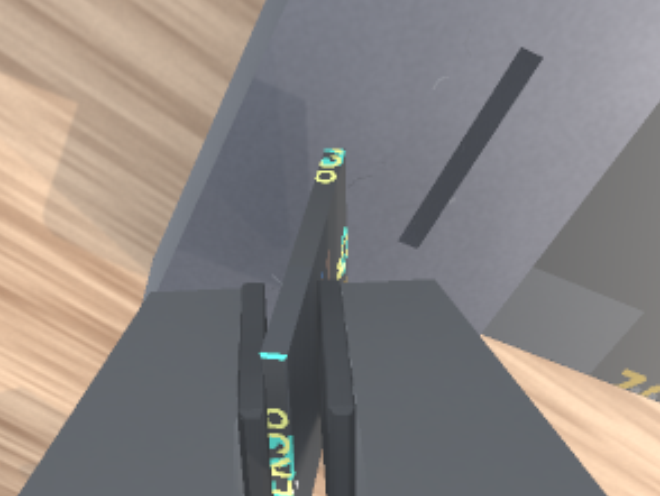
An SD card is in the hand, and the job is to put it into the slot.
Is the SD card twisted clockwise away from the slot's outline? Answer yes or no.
No

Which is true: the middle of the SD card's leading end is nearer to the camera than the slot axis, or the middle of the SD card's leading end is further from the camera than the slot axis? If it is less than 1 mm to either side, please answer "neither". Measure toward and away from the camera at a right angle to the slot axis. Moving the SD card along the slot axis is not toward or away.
further

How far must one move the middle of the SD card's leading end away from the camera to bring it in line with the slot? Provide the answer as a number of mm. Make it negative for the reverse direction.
-6

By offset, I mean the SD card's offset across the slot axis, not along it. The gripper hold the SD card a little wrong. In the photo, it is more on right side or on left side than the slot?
Left side

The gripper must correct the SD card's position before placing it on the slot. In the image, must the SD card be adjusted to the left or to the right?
To the right

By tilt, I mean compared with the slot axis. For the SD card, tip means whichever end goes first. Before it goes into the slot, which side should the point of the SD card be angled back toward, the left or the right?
It should be angled back toward the left.

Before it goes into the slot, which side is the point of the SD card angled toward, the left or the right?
It's angled toward the right.

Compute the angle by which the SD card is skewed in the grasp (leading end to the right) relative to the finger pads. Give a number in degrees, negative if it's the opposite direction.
12

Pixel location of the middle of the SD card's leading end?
(337, 248)

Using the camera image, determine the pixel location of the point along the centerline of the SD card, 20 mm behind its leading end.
(305, 371)

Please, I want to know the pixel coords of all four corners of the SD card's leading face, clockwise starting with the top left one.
(325, 147), (346, 148), (347, 335), (329, 333)

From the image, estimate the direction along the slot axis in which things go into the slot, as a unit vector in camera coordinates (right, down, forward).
[0.07, -0.65, 0.76]

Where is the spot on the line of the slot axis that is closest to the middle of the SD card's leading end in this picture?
(471, 180)
